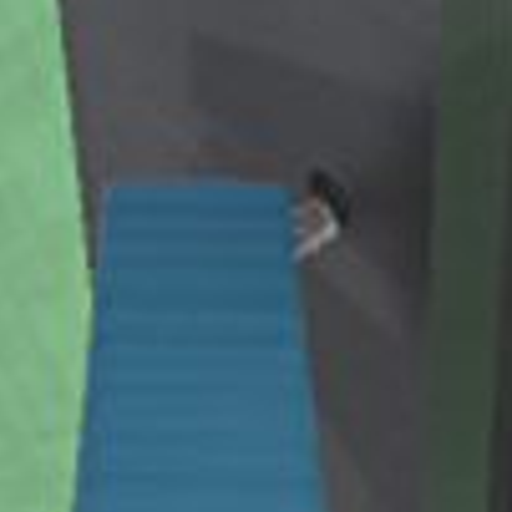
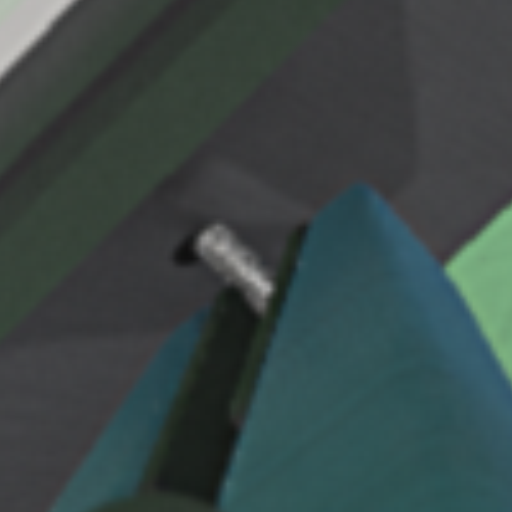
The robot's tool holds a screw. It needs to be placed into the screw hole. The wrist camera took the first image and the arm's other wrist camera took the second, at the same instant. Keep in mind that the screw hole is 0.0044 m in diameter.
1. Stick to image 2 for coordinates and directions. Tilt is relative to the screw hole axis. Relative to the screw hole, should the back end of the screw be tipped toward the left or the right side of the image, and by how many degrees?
Toward the left side, 9 degrees

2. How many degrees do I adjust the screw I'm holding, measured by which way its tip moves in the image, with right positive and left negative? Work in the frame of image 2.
9°

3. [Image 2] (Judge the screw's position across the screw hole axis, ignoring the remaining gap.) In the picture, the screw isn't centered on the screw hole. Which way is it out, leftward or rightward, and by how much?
Rightward, 1 mm

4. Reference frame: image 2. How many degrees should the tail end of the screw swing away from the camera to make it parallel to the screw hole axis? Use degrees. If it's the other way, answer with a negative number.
2
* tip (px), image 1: (323, 216)
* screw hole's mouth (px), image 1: (328, 199)
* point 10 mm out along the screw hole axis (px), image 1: (212, 263)
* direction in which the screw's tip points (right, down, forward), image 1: [0.80, -0.52, 0.30]
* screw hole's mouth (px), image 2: (196, 247)
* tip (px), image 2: (211, 238)
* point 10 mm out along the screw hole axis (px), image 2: (261, 342)
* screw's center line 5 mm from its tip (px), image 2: (251, 278)
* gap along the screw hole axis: 0 mm
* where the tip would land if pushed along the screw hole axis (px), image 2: (209, 235)
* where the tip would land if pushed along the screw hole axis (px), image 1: (327, 214)
